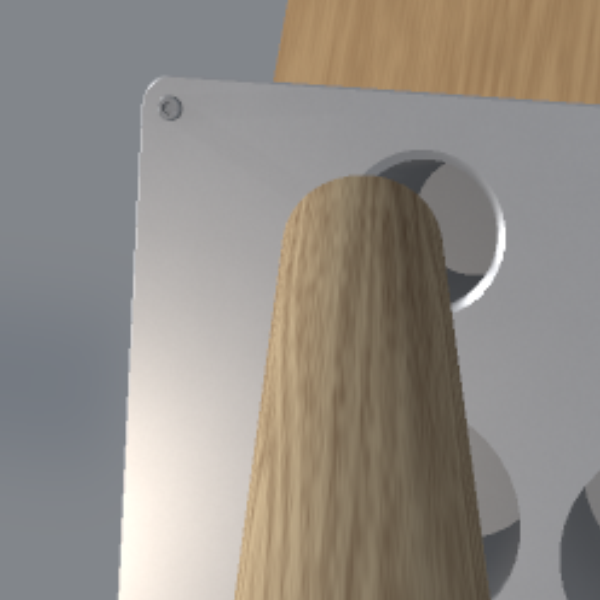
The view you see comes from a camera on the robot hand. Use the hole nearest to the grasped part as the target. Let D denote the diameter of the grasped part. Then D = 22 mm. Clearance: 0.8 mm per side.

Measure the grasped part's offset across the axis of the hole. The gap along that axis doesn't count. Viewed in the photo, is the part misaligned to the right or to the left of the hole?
Left

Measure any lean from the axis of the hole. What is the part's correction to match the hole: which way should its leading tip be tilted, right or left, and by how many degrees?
Right, 14 degrees

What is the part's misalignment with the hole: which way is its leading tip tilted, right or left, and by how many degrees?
Left, 14 degrees

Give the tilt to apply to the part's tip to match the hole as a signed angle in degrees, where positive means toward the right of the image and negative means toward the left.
+14°

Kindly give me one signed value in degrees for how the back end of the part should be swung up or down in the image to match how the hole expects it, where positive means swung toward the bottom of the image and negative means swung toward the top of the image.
-23°

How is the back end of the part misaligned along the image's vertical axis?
Tilted down
